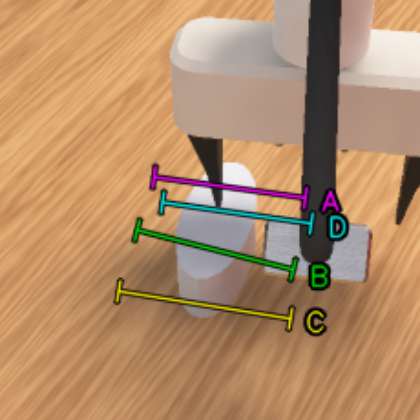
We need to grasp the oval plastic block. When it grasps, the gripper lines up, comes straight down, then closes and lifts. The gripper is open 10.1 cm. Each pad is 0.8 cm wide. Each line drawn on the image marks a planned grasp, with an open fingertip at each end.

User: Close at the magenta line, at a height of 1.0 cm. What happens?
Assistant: It slips out as the fingers close.
